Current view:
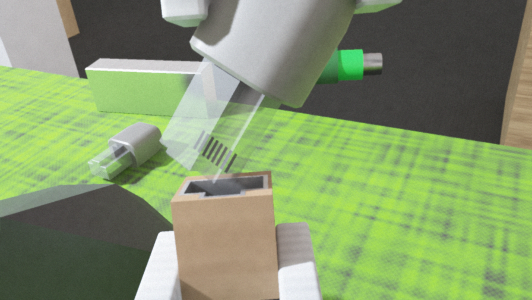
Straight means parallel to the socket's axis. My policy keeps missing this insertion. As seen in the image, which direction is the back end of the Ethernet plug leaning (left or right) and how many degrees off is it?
Right, 34 degrees
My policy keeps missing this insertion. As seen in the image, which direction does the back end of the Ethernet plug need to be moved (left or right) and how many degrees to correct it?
Left, 34 degrees
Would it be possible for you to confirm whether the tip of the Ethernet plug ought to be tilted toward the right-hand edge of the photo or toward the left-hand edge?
It ought to be tilted toward the right-hand edge.
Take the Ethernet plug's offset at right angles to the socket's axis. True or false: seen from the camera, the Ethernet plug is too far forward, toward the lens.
False
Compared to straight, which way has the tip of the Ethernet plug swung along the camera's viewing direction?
Away from the camera
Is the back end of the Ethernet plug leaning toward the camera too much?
Yes
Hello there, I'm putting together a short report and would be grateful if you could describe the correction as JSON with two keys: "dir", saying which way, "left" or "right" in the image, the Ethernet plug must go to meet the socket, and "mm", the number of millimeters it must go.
{"dir": "right", "mm": 4.0}
